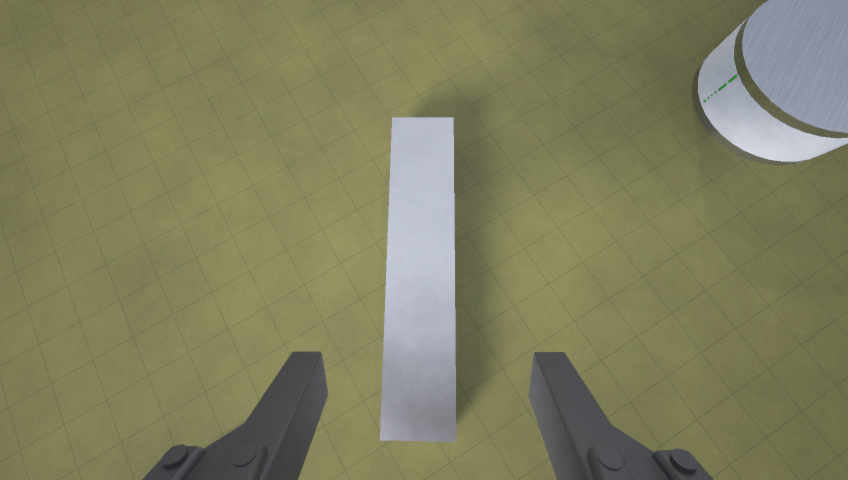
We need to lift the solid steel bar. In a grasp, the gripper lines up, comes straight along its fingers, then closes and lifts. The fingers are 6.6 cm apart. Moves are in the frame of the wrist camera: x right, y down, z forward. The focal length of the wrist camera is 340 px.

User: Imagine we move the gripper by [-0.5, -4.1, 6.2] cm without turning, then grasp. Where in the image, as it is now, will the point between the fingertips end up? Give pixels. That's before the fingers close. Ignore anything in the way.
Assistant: [416, 244]

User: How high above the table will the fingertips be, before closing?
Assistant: 1.9 cm

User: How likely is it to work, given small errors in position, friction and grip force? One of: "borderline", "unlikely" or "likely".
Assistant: borderline
